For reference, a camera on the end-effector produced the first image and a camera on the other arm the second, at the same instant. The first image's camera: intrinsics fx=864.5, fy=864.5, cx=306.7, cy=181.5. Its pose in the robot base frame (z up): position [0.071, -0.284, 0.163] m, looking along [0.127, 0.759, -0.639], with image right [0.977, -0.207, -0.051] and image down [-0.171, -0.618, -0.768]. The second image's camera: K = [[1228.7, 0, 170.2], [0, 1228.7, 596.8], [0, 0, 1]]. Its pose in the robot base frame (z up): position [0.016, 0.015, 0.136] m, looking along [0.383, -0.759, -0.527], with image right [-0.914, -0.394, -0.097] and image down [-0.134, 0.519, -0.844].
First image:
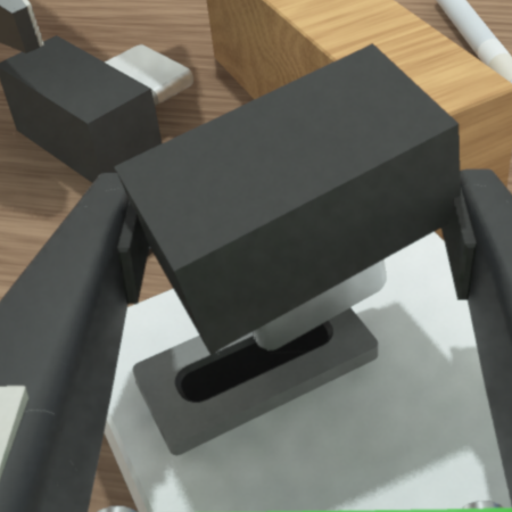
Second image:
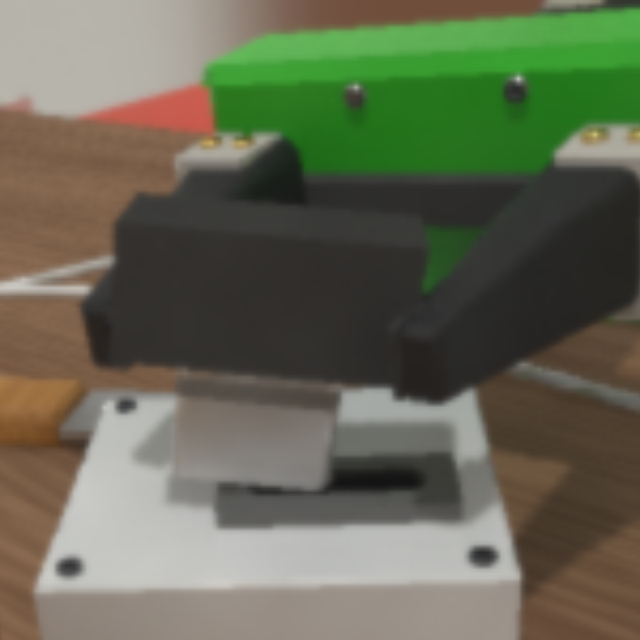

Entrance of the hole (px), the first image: [255, 355]
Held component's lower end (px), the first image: [322, 309]
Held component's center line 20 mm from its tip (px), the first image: [307, 246]
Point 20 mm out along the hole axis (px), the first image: [245, 282]
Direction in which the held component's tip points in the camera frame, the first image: [0.14, 0.67, 0.73]
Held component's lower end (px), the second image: [249, 478]
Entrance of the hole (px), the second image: [336, 481]
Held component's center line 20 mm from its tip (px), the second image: [259, 371]
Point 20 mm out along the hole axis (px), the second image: [333, 378]
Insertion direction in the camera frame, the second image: [0.10, 0.84, 0.53]
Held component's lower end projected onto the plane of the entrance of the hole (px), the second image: [250, 488]
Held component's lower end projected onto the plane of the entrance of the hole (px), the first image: [322, 317]
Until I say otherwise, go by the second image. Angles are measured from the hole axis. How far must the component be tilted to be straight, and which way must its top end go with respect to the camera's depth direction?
4 degrees, top end toward the camera
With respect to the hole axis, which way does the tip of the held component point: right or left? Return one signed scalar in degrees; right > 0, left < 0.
-9
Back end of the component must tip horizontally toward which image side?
Left
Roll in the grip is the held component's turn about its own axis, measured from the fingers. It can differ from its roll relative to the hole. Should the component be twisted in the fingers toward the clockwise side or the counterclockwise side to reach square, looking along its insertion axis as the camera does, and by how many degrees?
the clockwise side, 28 degrees
